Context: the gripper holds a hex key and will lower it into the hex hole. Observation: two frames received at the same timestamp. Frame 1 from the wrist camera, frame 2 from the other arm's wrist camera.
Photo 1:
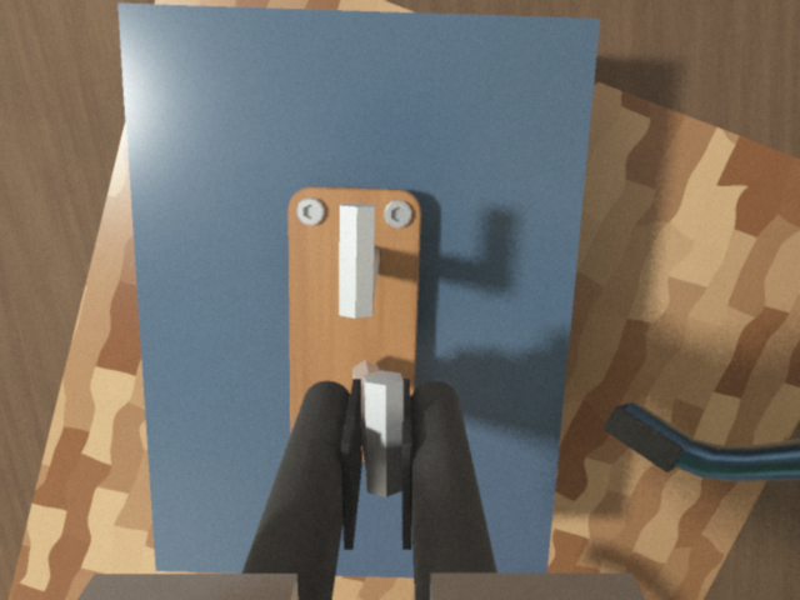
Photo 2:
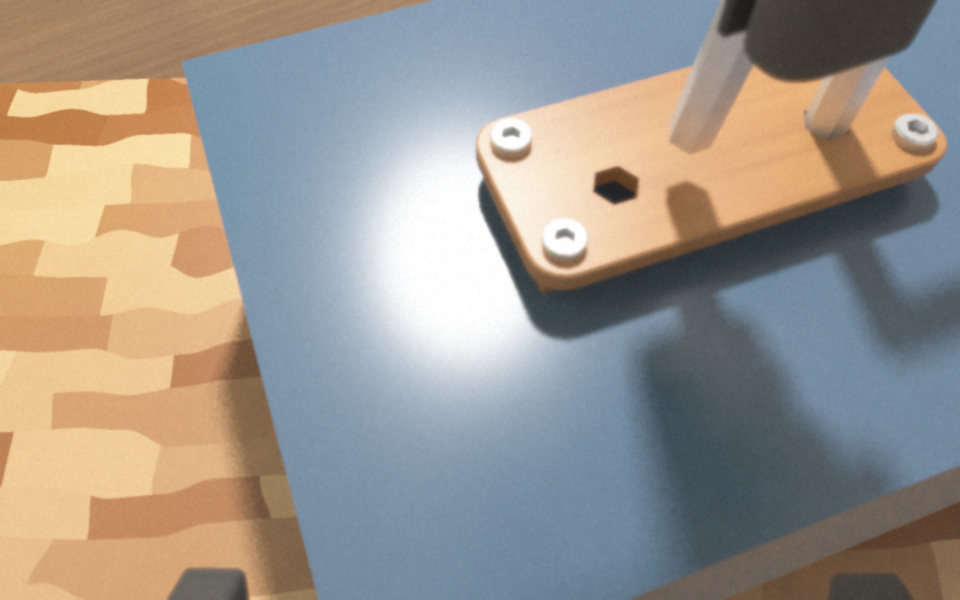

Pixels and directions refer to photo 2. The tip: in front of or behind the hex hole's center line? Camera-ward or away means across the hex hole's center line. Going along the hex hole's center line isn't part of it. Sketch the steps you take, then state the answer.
Photo 2: tip at [689, 136], hex hole at [616, 185]
Photo 1: tip at [365, 373], hex hole at [364, 400]
Let g be the gap along the axis, d the offset away from photo 2's camera, and s the offset to the right in photo 2
s ≈ 8.2 mm
In photo 2 it looks 8.8 mm out along the axis: 0.65 g + 0.76 d - 0.04 s = 8.8
In photo 1 it looks -6.5 mm out along the axis: 0.38 g - 0.49 d - 0.78 s = -6.5
Solving: g = 7.2 mm, d = 5.8 mm
=> behind
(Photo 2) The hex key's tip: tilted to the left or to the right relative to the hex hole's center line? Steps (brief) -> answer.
Tip at [689, 136]
10 mm back along its center line: [710, 90]
If it were straight, that would be at [706, 84]
The difference has a component of 5.6 px to the right
At about 7.7 px/mm, that's 5.6 / 7.7 = 0.7 mm
Its tail end leans asin(0.7 / 10) = 4° that way, so its tip points to the left
=> left
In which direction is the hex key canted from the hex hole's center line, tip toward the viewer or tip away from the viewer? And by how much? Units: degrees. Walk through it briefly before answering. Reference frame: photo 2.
If it were straight, the hex key would be seen about 45° from end-on
It's seen about 40° from end-on
Its tail end leans 45 - 40 = 5° toward the viewer, so its tip points away from the viewer
=> 5° away
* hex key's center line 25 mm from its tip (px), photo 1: [374, 416]
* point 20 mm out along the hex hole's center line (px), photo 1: [359, 435]
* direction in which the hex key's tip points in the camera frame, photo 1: [-0.12, -0.24, 0.96]
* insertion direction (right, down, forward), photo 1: [0.00, -0.24, 0.97]
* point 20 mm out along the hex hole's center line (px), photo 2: [639, 85]
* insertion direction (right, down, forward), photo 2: [0.00, 0.52, 0.86]
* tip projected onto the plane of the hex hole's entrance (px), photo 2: [678, 169]
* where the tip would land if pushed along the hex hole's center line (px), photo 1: [367, 363]
